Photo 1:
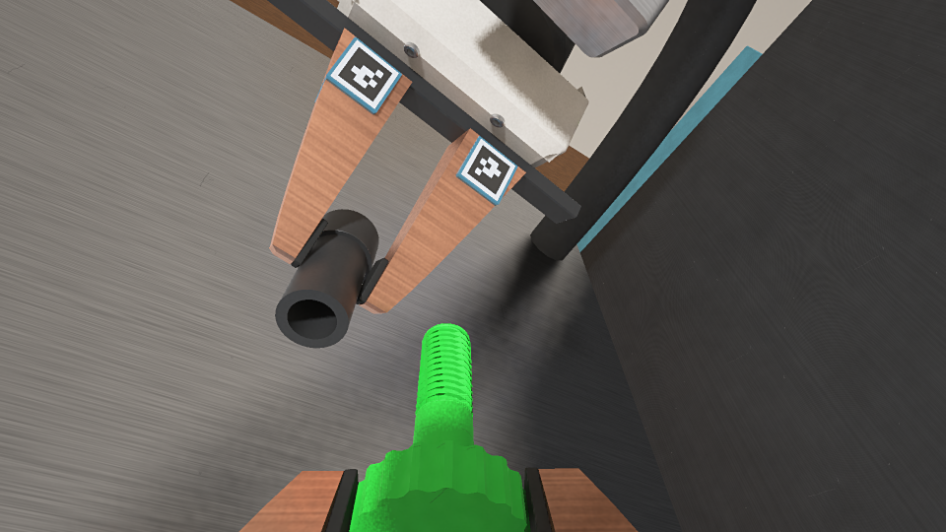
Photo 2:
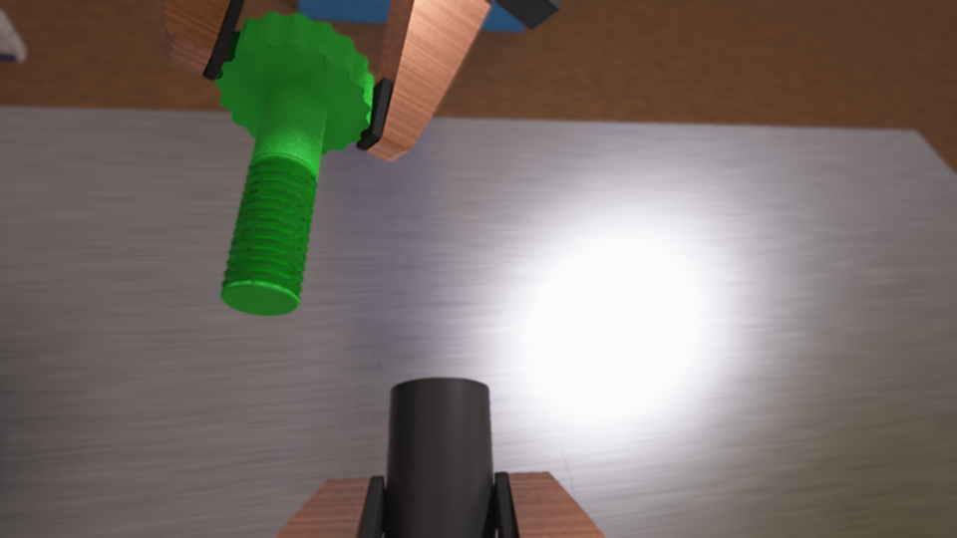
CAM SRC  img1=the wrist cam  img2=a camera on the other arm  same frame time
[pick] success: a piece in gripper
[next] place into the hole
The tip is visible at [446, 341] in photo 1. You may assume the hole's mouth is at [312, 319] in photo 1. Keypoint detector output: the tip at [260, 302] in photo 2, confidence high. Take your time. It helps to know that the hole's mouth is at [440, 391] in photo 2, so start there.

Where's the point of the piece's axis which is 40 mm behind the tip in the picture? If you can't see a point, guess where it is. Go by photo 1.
[442, 484]

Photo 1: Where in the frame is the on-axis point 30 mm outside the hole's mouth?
[275, 405]

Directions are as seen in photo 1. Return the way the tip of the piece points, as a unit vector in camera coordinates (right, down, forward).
[-0.03, -0.50, 0.87]

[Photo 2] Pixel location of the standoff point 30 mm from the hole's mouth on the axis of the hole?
[440, 254]

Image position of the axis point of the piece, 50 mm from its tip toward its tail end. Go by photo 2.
[301, 80]

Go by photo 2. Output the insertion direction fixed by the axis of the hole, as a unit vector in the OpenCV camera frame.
[0.04, 0.88, -0.48]

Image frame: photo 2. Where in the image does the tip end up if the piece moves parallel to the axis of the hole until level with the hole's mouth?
[249, 357]

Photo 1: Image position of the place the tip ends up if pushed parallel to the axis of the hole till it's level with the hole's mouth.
[447, 319]

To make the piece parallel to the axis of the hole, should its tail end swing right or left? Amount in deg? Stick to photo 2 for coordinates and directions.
0 degrees

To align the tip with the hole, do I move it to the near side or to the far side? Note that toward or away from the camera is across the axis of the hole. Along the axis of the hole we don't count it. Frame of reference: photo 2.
Far side

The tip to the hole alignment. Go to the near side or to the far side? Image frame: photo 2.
Far side

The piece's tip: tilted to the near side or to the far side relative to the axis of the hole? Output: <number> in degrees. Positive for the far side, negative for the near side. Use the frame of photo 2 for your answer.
0
